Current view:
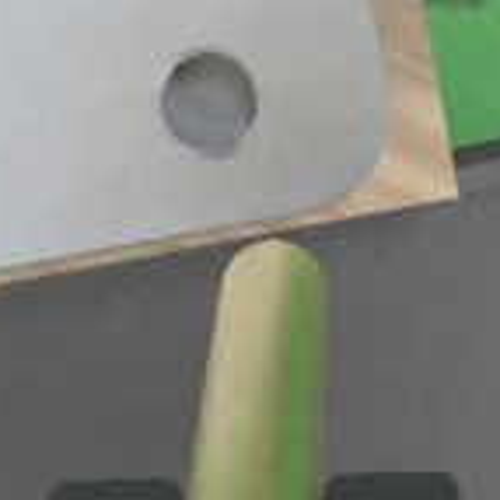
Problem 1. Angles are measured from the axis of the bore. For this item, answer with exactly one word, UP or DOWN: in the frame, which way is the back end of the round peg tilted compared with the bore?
DOWN

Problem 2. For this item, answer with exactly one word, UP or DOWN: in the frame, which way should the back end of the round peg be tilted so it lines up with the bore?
UP

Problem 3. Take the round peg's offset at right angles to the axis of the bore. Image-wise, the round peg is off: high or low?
Low

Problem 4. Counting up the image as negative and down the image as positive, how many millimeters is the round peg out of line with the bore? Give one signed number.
+8 mm

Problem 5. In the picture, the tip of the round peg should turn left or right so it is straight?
right

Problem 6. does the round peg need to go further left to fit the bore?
yes
